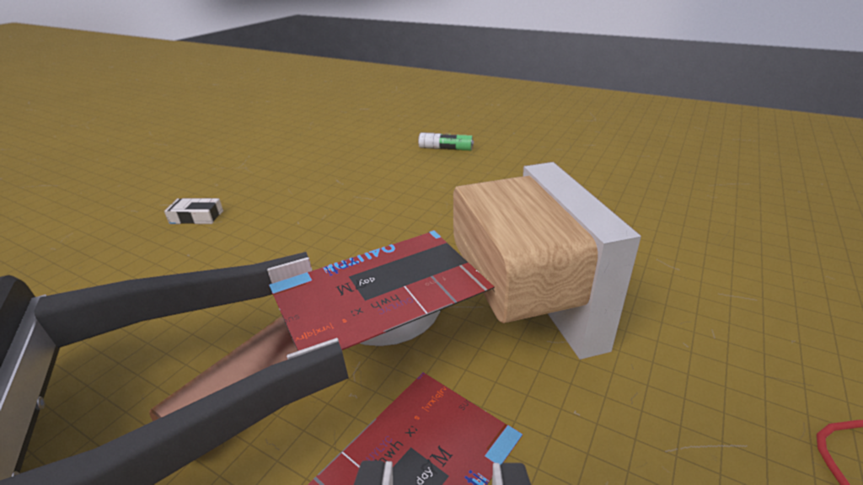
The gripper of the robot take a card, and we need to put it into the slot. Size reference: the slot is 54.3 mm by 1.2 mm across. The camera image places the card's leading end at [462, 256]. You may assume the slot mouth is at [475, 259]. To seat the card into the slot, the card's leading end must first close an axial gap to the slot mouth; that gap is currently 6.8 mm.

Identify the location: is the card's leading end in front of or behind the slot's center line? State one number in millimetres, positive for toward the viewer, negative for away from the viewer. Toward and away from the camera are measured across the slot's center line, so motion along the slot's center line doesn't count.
+1.7

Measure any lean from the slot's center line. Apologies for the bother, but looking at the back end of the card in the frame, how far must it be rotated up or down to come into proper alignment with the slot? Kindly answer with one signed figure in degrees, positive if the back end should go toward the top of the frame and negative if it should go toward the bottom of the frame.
+8.6°

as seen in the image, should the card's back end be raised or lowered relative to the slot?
it should be raised.

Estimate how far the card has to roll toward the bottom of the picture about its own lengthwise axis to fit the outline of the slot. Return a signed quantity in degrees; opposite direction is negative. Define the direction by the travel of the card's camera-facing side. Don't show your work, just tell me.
0.0

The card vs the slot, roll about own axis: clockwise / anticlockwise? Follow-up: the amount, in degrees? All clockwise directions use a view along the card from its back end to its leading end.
0.0°

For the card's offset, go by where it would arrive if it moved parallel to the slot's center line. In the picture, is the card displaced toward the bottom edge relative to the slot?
No

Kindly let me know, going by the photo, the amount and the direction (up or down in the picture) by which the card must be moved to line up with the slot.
Down, 2.4 mm

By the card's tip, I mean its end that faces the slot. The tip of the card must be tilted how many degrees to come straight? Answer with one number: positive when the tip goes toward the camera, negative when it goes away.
+11.5°
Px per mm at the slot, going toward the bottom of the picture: 2.0
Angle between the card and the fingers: 6.6°
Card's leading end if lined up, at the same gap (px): [462, 261]
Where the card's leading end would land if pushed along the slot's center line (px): [475, 254]
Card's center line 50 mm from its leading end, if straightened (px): [358, 275]
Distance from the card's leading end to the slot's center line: 2.9 mm
